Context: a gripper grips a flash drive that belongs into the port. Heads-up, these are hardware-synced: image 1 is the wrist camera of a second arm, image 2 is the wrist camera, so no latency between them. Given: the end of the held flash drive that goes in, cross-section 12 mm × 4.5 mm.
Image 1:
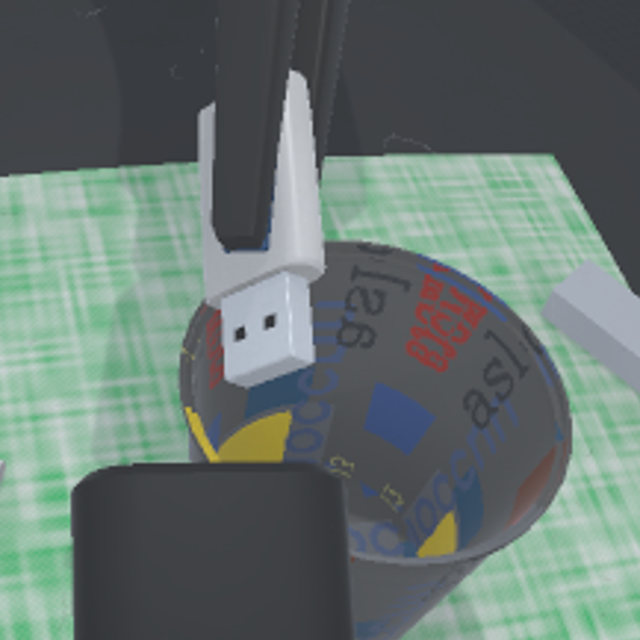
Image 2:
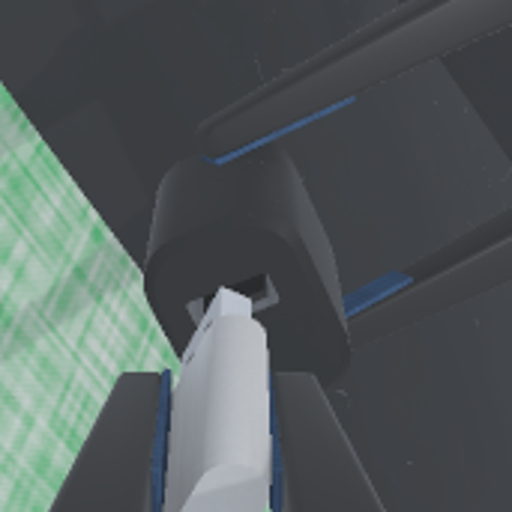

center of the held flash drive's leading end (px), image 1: (269, 372)
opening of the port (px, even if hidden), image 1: (240, 485)
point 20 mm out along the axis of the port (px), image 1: (233, 336)
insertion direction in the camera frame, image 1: [0.04, 0.98, -0.21]
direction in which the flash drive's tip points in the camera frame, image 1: [0.05, 0.98, -0.21]
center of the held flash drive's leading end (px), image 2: (216, 328)
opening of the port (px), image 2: (232, 302)
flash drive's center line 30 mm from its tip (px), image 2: (210, 462)
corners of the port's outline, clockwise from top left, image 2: (185, 304), (266, 271), (280, 301), (200, 333)
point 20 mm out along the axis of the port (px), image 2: (232, 373)
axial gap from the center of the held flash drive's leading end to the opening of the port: 15 mm
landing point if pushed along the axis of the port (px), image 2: (218, 278)
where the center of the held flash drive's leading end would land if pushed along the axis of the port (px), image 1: (275, 485)

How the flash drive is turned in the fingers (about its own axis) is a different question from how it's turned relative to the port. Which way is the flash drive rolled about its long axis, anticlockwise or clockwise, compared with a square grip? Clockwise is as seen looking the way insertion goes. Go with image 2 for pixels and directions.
clockwise

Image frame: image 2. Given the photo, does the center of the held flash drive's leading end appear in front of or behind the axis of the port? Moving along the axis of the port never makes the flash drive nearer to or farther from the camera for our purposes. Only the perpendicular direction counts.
in front

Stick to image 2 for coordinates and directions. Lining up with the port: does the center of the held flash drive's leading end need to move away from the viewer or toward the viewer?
away

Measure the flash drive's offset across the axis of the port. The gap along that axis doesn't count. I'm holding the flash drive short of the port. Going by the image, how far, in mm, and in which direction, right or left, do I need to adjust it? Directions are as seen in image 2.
2 mm, right

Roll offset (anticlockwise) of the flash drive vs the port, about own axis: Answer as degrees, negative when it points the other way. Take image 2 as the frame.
39.7

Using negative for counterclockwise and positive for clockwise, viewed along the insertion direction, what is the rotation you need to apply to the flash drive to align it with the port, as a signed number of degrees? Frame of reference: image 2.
+39.7°

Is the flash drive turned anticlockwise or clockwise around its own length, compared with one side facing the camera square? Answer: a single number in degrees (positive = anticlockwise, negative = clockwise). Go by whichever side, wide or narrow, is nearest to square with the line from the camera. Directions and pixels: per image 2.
-23.5
